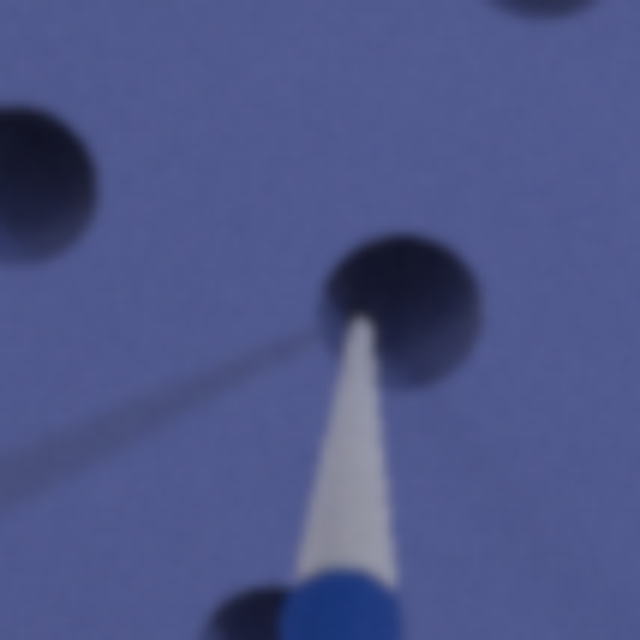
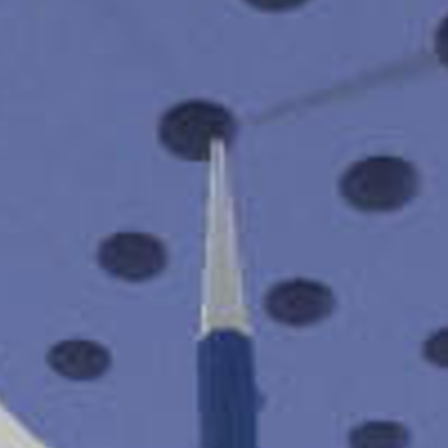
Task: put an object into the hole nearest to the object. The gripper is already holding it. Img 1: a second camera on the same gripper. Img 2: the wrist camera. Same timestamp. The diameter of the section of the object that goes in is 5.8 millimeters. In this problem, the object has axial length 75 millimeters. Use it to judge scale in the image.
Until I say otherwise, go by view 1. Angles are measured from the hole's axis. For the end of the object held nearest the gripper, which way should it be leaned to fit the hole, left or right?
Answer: right
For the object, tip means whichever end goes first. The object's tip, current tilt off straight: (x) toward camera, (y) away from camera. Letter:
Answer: x
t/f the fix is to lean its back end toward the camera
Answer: true
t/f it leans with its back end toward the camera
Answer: false
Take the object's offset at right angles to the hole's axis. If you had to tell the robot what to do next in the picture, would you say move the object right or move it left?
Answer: I'd say move it right.
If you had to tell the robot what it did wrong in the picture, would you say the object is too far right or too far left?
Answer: I'd say it's too far left.
